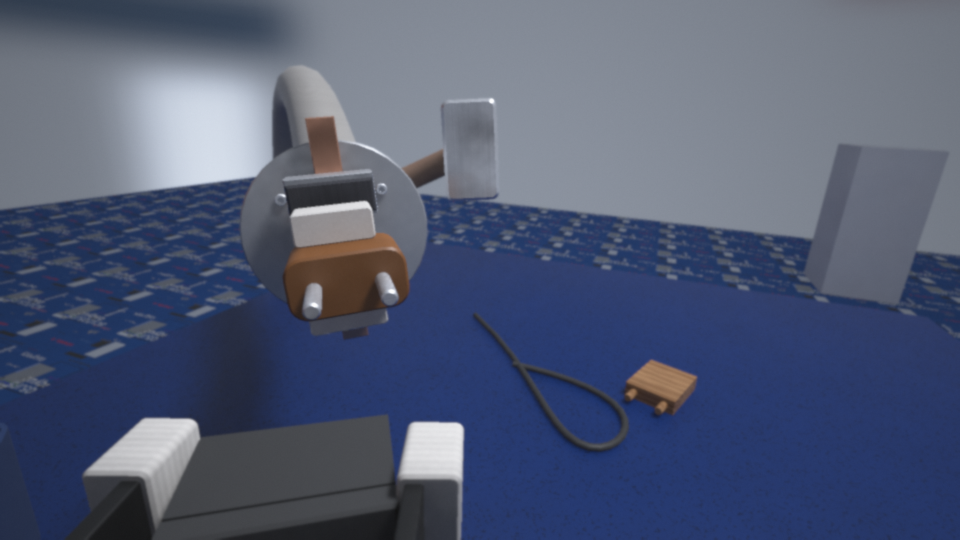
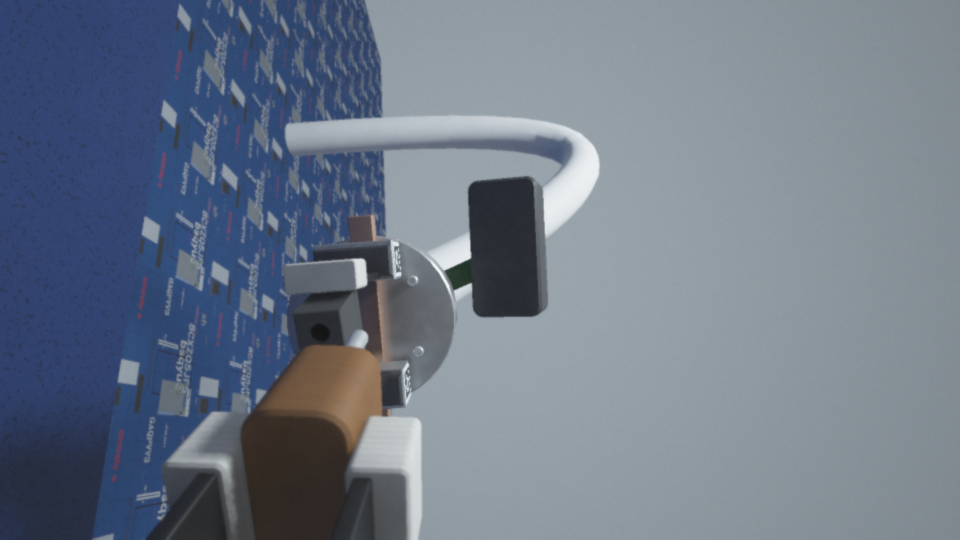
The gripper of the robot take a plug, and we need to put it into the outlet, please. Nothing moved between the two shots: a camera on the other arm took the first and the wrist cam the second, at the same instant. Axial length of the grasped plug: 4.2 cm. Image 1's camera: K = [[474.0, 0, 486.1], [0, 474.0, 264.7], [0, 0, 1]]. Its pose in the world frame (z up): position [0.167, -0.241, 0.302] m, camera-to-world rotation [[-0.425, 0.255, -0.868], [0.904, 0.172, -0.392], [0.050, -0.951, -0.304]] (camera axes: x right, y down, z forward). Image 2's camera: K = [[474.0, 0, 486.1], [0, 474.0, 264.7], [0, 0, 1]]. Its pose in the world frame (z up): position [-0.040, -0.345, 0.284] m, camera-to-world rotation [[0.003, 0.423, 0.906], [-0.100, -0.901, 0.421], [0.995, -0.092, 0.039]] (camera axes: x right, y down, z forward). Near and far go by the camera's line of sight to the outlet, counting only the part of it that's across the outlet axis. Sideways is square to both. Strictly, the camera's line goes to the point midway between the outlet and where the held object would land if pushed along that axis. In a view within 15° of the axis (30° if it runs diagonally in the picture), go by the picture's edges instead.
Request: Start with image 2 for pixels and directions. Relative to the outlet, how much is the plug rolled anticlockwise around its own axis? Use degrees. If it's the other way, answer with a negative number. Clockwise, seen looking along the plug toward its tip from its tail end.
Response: -6

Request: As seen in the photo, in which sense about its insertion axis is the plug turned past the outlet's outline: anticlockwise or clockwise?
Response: clockwise

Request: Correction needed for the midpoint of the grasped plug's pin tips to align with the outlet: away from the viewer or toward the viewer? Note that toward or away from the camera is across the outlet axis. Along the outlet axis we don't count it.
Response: away

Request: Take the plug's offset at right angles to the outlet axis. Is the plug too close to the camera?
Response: Yes.

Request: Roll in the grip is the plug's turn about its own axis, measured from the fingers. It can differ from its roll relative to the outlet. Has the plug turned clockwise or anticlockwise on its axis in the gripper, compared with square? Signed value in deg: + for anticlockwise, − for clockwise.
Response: 0

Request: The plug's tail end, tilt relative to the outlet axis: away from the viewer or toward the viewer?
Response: away
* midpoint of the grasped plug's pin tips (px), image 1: [351, 305]
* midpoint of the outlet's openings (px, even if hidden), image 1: [301, 456]
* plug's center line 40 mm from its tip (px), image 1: [346, 266]
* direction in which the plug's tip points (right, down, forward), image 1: [0.30, 0.24, -0.92]
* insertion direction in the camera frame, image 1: [0.26, 0.29, -0.92]
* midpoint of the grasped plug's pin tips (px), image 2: [361, 370]
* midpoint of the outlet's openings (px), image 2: [324, 360]
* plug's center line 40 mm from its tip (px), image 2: [305, 488]
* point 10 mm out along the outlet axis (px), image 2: [315, 375]
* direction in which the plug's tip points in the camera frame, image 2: [0.00, -0.31, 0.95]
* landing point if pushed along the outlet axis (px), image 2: [381, 325]
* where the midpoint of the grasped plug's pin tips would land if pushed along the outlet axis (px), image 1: [351, 363]

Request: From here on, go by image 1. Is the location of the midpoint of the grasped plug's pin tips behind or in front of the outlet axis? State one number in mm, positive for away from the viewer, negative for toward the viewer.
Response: -20.6
